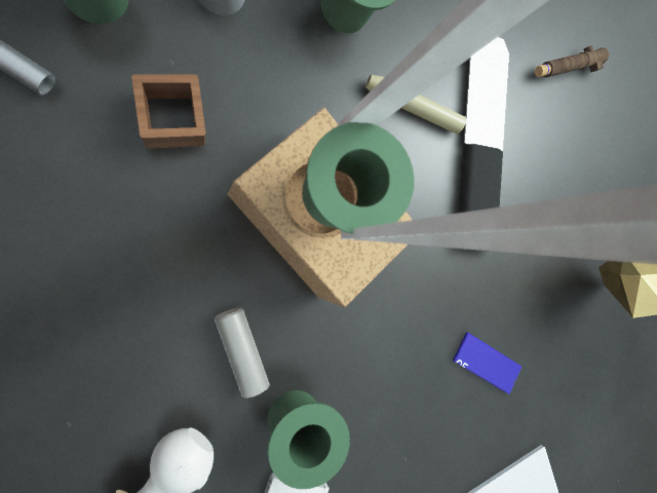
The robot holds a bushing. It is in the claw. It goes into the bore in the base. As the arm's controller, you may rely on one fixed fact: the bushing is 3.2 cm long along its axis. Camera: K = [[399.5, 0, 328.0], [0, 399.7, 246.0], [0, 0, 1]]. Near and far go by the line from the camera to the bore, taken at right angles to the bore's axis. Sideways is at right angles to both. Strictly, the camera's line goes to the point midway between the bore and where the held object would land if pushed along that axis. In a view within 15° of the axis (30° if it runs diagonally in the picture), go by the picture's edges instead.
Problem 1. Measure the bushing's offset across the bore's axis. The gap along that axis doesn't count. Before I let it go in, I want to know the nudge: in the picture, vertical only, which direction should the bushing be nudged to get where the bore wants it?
Up
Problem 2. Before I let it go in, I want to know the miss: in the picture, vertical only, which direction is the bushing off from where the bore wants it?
Down
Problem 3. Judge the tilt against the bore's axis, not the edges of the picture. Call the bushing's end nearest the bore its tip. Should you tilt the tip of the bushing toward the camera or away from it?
toward
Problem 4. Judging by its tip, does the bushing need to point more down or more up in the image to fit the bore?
up
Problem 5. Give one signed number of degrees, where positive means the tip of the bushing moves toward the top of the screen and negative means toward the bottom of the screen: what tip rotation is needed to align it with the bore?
2.4
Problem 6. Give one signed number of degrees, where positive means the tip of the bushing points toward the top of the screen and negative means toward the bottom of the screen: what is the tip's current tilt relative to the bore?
-2.4
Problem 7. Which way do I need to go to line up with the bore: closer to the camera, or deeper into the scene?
Closer to the camera.
